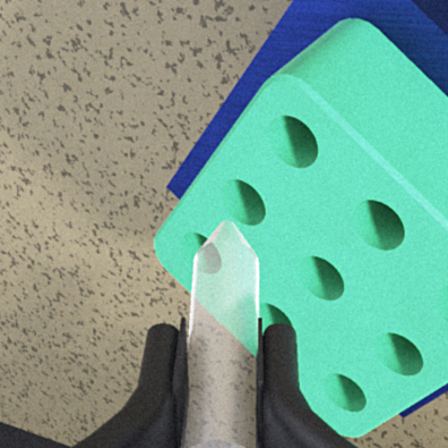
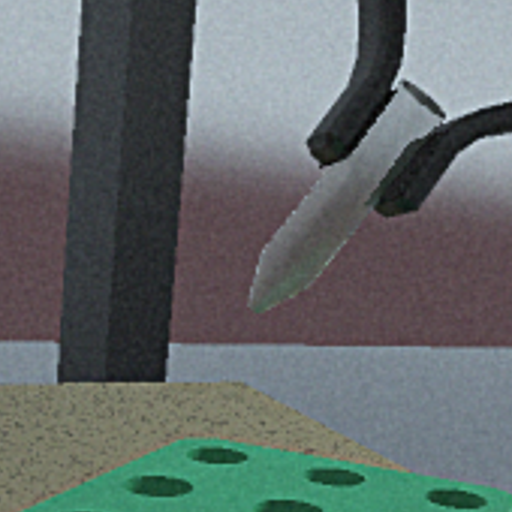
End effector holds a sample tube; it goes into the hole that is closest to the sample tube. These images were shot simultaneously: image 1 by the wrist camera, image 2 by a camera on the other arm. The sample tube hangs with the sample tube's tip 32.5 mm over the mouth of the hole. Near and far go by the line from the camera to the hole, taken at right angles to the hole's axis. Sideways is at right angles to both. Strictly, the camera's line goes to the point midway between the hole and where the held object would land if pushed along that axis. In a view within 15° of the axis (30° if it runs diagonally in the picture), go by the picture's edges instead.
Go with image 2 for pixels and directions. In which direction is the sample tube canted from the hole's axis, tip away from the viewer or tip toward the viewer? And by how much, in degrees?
4 degrees toward
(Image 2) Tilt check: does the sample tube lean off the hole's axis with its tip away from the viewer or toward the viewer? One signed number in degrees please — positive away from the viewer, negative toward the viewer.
-4
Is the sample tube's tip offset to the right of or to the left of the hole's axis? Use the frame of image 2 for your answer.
right
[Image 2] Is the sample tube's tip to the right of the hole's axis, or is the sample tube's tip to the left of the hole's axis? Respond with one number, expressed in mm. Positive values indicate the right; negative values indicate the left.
+4.6
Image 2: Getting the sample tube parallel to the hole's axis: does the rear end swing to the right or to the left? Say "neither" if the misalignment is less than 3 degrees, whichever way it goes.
left
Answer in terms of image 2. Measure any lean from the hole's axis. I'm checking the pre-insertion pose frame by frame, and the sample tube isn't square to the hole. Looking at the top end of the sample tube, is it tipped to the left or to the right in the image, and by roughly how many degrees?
To the right, about 33°
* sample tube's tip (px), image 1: [227, 226]
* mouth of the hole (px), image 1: [292, 142]
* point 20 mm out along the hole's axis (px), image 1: [242, 187]
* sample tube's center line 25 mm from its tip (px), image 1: [224, 314]
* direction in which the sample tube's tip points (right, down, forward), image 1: [0.01, -0.69, 0.73]
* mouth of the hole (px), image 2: [217, 455]
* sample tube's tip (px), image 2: [252, 309]
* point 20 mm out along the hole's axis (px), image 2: [225, 365]
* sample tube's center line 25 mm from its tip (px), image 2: [326, 219]
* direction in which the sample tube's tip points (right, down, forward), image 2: [-0.62, 0.78, -0.04]
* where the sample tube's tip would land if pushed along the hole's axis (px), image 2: [238, 456]
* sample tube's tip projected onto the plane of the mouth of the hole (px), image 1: [310, 149]
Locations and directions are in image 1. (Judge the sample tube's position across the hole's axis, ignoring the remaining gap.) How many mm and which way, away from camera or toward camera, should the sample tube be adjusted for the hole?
2.6 mm away from the camera.
